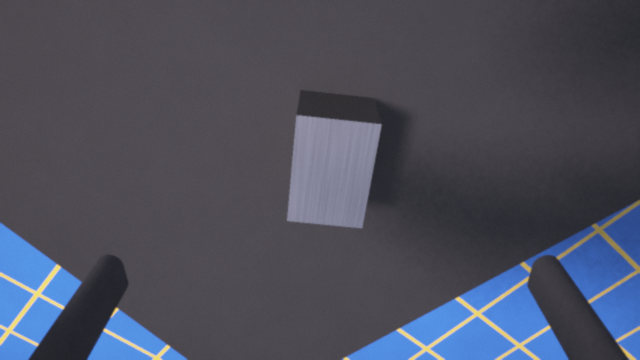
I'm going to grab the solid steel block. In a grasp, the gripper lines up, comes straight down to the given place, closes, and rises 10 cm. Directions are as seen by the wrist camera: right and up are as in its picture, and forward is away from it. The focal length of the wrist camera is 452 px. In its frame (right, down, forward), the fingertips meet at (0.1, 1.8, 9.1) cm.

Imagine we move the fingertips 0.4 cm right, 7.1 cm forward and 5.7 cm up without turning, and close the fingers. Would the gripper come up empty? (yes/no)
yes

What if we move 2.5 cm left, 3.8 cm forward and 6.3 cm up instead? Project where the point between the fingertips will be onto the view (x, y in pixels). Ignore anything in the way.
(236, 24)

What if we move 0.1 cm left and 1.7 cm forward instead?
(321, 256)

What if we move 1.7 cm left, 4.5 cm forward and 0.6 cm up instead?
(267, 221)

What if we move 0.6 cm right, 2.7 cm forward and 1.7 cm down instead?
(346, 316)

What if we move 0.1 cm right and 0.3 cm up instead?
(329, 258)
